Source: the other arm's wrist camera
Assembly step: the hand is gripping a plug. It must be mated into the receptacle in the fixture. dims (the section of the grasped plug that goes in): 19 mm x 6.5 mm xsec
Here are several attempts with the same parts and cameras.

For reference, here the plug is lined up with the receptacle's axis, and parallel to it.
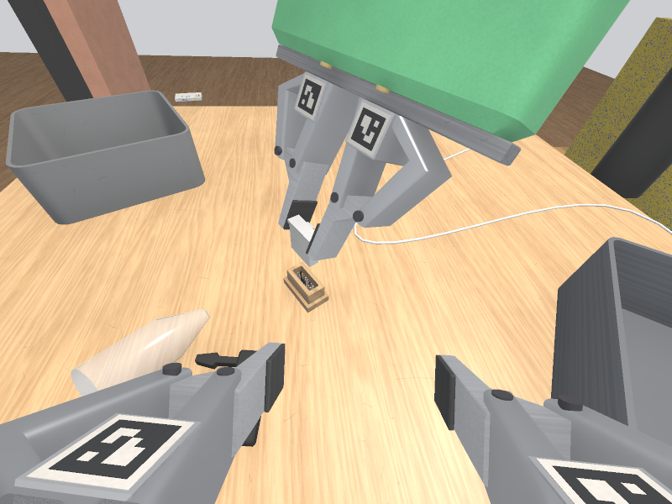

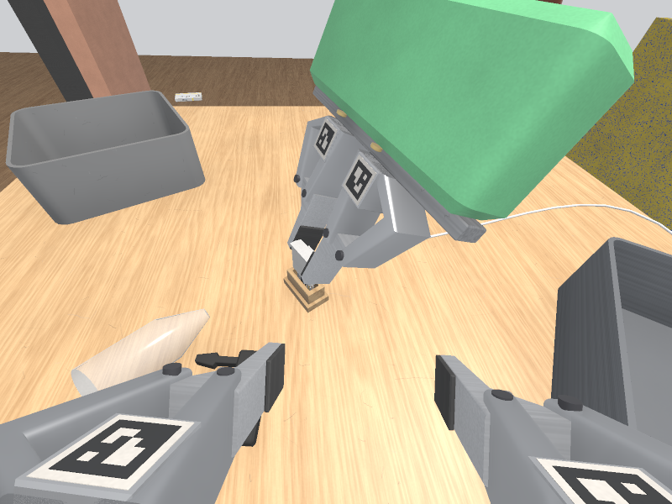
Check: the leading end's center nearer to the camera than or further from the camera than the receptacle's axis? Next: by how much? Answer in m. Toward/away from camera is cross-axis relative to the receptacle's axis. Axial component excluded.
0.0000 m

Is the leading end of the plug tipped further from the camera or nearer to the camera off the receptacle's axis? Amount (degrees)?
Further, 0.3 deg

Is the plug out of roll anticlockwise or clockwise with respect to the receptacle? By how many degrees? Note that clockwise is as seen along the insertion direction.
0.0 deg

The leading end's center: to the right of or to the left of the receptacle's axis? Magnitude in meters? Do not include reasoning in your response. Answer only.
Right, 0.0001 m

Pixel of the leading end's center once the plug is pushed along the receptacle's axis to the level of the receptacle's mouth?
[305, 277]

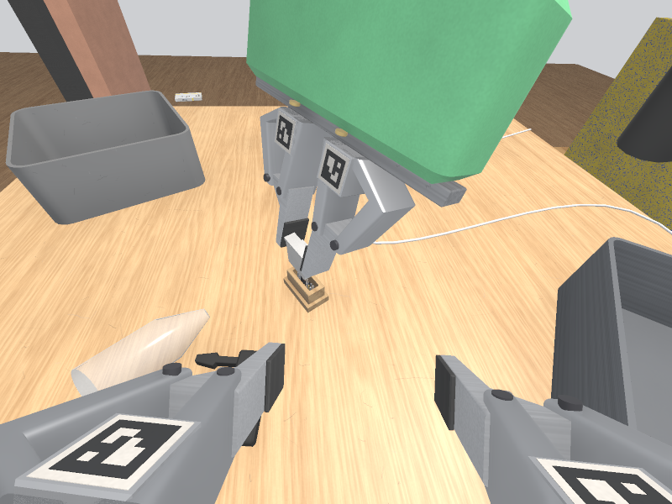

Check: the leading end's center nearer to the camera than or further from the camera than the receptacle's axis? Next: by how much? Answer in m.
Further, 0.0049 m

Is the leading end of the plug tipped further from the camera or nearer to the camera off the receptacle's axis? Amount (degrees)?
Further, 1.5 deg

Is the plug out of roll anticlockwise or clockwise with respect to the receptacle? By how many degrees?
Clockwise, 0.8 deg

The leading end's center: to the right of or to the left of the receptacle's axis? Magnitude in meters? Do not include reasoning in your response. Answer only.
Left, 0.0027 m

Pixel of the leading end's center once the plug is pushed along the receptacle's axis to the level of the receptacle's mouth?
[300, 271]

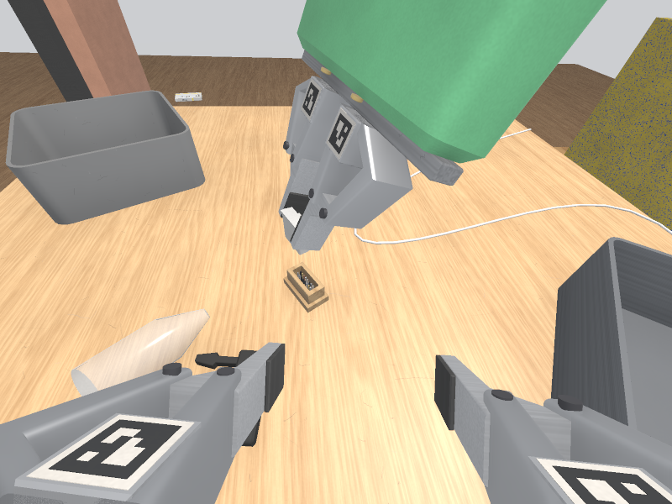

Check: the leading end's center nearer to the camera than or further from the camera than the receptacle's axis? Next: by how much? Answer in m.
Further, 0.0141 m

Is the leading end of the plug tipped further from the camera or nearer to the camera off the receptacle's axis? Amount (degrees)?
Further, 0.7 deg

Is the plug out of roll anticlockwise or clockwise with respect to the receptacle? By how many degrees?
Clockwise, 3.4 deg

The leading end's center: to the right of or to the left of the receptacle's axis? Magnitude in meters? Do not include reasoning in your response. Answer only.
Left, 0.0042 m

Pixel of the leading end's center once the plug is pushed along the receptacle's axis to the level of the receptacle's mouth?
[297, 261]

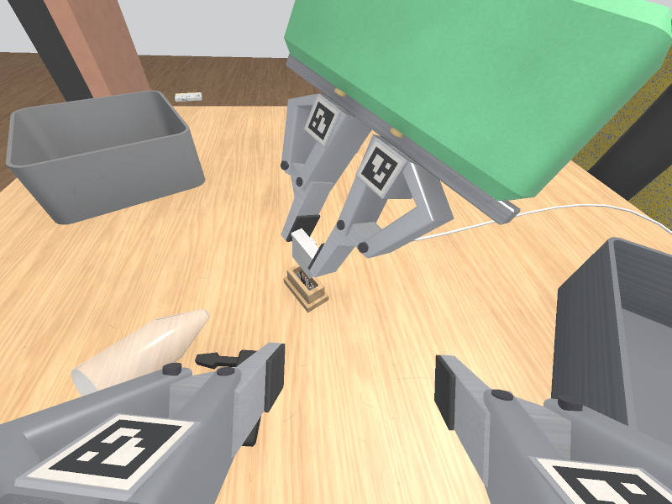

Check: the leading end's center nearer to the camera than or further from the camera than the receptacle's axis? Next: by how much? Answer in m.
Further, 0.0001 m

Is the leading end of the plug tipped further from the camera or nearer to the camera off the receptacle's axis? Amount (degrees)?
Further, 6.0 deg

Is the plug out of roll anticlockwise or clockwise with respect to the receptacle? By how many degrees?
0.0 deg

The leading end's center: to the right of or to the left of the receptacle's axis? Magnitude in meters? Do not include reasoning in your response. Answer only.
Right, 0.0001 m

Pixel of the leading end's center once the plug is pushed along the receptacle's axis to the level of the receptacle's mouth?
[305, 277]

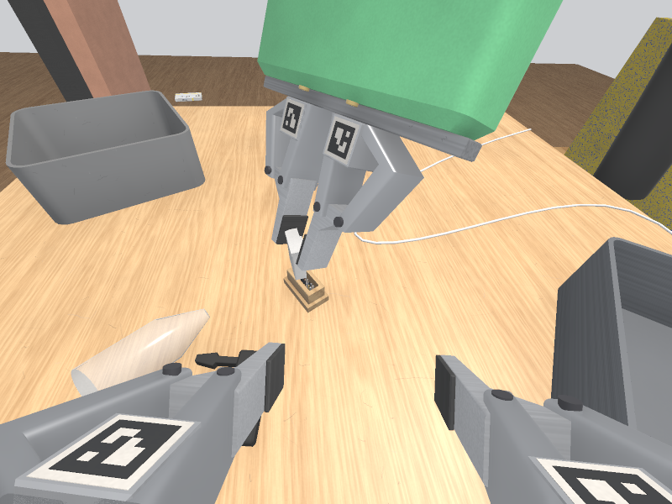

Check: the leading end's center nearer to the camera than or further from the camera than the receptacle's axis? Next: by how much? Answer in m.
Nearer, 0.0024 m

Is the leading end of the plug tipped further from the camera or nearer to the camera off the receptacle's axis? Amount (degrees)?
Nearer, 5.6 deg

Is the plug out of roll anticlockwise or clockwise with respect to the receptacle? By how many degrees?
Clockwise, 20.9 deg

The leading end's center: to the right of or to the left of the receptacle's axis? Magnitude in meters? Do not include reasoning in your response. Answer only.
Left, 0.0041 m

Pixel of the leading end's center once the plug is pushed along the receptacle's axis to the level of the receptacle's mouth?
[298, 281]

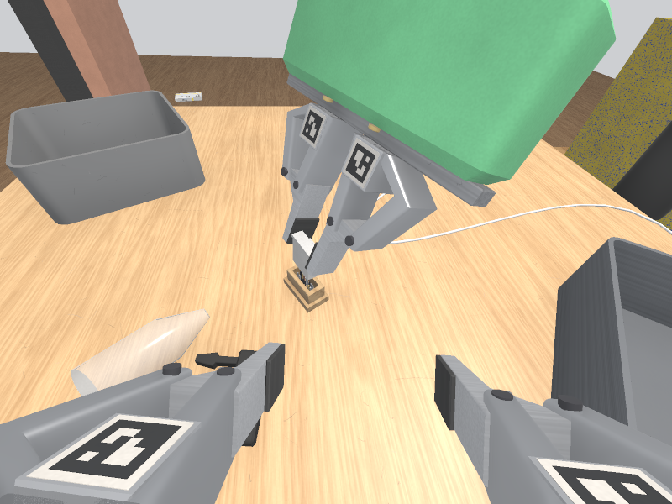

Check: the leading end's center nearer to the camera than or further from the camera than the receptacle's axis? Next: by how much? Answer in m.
Further, 0.0018 m

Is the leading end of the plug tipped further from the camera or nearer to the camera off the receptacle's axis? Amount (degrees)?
Nearer, 1.9 deg

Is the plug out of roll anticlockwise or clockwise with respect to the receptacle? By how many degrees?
Clockwise, 4.6 deg

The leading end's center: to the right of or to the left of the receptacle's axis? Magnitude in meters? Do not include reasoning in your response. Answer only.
Left, 0.0004 m

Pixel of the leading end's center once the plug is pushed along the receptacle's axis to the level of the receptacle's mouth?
[304, 275]

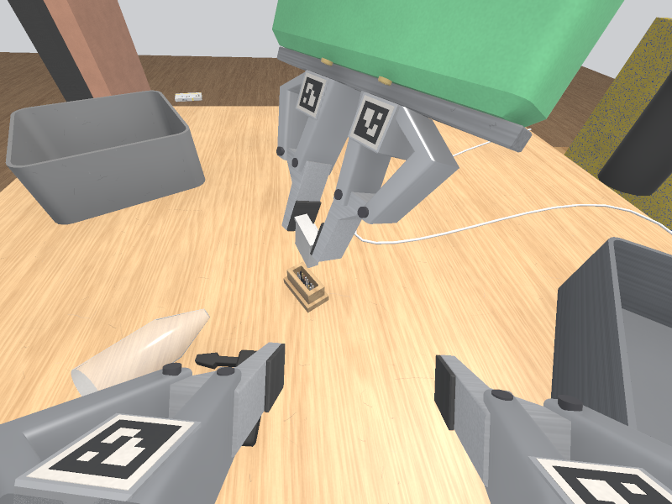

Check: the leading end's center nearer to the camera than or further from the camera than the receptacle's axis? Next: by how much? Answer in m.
Nearer, 0.0015 m

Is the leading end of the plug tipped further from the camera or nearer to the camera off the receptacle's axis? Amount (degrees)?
Further, 5.5 deg

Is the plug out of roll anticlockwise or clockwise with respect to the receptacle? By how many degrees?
Clockwise, 10.8 deg

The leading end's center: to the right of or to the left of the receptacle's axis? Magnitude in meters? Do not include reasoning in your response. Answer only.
Right, 0.0010 m

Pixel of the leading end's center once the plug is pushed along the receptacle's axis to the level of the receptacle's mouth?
[307, 279]
